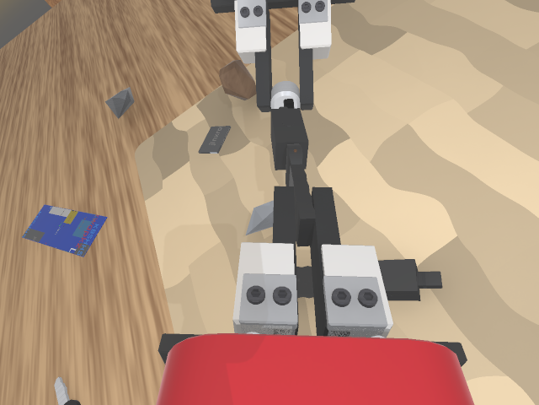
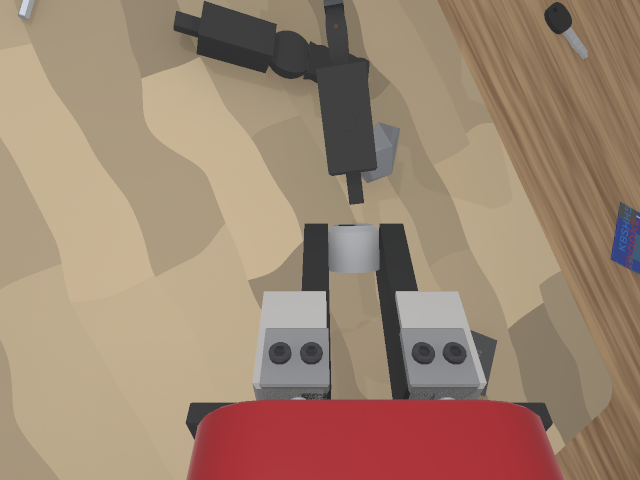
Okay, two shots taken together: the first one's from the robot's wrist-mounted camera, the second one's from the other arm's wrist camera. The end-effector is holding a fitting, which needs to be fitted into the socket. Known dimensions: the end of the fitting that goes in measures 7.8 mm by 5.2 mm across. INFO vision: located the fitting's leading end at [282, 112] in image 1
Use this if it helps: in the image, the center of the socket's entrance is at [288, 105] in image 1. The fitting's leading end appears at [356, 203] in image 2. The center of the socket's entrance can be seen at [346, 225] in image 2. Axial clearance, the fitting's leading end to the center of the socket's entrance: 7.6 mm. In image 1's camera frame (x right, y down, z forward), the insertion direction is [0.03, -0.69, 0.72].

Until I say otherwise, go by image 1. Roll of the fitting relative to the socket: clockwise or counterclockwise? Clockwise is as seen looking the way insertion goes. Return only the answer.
clockwise
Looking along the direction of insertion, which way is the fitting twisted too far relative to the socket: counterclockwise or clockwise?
clockwise
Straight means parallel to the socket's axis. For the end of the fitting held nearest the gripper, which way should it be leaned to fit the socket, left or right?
left
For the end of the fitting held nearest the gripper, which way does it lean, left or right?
right
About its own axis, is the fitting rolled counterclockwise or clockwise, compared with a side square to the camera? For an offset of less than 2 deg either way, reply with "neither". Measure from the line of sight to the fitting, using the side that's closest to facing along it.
clockwise
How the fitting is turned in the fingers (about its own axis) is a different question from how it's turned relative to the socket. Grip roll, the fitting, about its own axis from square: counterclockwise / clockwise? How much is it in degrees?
0 deg
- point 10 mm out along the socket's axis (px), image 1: [289, 113]
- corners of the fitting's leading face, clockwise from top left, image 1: [278, 106], [287, 106], [286, 118], [278, 118]
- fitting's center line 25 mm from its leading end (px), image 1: [287, 134]
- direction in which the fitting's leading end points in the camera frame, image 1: [-0.07, -0.68, 0.73]
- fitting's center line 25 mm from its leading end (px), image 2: [348, 133]
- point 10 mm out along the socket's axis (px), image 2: [346, 197]
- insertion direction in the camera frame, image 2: [0.03, 0.99, 0.10]
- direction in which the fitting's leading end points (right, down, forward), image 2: [0.12, 0.99, 0.10]
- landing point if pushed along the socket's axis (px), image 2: [357, 224]
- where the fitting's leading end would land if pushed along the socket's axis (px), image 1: [282, 106]
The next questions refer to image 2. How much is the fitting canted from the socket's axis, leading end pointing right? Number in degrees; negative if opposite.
5
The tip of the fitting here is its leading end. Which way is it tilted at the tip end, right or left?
right
